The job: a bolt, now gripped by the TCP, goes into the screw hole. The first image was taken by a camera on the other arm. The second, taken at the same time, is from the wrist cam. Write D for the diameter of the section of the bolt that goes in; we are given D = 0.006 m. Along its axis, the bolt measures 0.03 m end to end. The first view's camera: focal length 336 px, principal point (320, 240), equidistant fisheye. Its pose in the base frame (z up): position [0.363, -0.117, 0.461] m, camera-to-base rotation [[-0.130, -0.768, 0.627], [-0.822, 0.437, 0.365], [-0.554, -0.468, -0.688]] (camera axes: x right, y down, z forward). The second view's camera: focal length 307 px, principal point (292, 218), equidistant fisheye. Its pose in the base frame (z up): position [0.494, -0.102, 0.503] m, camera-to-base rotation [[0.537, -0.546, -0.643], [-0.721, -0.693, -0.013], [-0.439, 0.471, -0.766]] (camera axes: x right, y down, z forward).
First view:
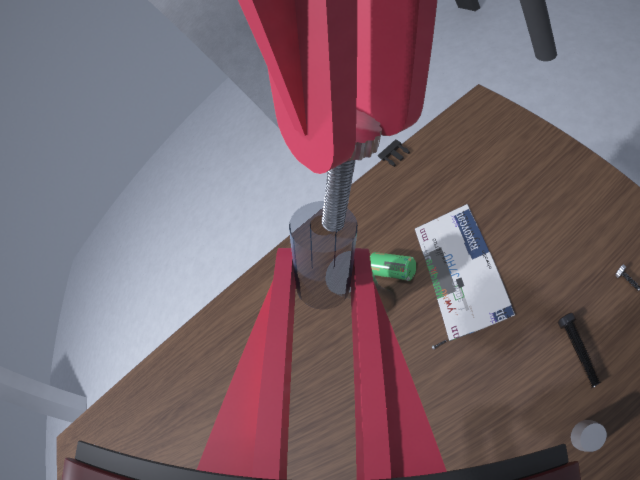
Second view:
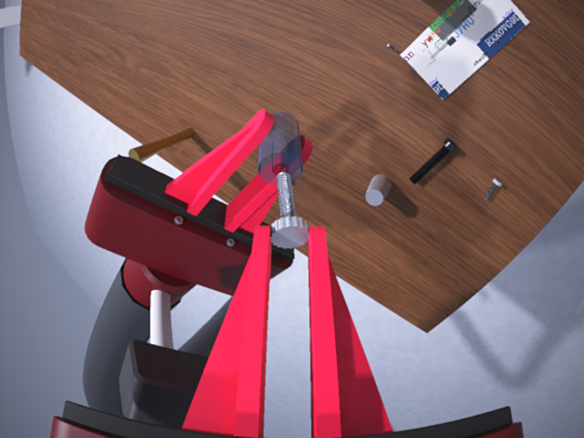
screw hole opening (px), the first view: (323, 224)
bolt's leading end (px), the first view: (333, 223)
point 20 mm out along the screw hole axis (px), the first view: (323, 166)
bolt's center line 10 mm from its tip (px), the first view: (337, 196)
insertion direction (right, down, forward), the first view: [0.00, 0.63, 0.77]
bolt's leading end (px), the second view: (283, 177)
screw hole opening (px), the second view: (280, 169)
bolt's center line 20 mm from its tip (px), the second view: (287, 215)
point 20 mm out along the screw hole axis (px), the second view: (281, 206)
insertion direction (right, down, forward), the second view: [-0.04, -0.78, 0.63]
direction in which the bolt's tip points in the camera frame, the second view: [-0.09, -0.80, 0.60]
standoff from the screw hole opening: 2 mm
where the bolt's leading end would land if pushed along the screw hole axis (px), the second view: (283, 174)
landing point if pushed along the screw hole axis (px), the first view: (333, 228)
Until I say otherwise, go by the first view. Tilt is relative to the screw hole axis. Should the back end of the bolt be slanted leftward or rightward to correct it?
It should be slanted leftward.
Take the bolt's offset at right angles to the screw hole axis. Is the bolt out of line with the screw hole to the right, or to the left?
right
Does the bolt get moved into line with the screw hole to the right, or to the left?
left
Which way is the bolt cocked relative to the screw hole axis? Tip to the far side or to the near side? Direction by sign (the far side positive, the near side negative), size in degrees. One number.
-1
